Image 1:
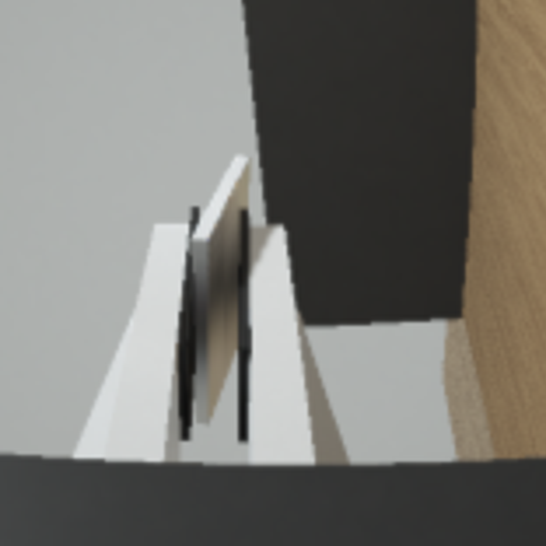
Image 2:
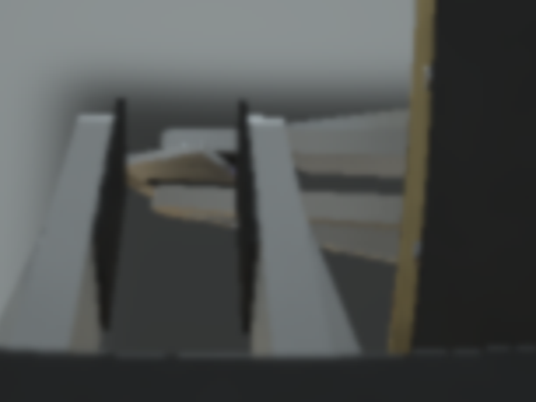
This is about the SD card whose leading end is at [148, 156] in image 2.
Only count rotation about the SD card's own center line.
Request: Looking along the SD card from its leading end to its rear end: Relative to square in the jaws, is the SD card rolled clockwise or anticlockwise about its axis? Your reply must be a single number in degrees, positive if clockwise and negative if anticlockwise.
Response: -13
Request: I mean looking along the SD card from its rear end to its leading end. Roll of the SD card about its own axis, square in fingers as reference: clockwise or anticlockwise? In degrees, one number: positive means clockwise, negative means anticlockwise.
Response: 13
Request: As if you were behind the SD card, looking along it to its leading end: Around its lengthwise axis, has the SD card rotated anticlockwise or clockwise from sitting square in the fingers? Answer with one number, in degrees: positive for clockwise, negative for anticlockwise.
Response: 13
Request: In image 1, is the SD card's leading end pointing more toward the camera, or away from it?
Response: Away
